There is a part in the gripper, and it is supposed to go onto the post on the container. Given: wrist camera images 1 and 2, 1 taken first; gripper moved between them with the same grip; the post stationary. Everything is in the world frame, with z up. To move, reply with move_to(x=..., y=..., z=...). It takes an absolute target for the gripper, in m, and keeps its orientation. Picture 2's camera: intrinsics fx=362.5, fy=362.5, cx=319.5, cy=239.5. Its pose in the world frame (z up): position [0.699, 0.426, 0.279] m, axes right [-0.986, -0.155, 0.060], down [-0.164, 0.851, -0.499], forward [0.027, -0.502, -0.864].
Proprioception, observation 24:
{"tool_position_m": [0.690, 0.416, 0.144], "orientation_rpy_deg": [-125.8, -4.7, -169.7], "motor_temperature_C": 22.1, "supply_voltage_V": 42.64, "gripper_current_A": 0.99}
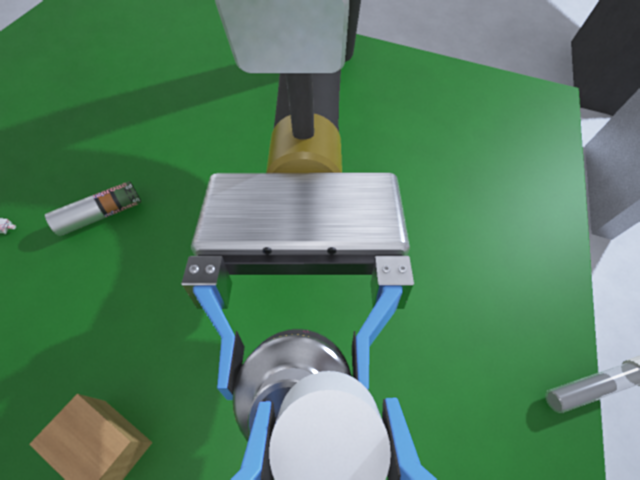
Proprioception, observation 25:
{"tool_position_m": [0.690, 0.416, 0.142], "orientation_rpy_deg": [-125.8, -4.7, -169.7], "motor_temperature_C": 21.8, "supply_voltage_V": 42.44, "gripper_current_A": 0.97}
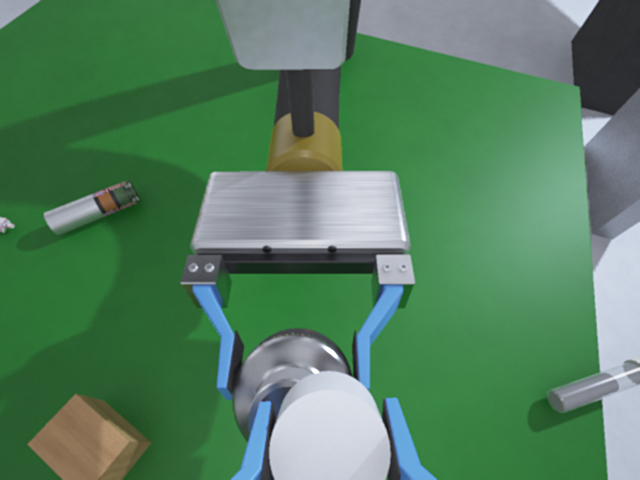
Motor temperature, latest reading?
21.8 C
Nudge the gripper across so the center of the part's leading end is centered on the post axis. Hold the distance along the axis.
move_to(x=0.704, y=0.418, z=0.141)
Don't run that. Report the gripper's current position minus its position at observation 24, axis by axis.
[0.000, 0.000, -0.002]
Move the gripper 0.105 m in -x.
move_to(x=0.585, y=0.416, z=0.142)
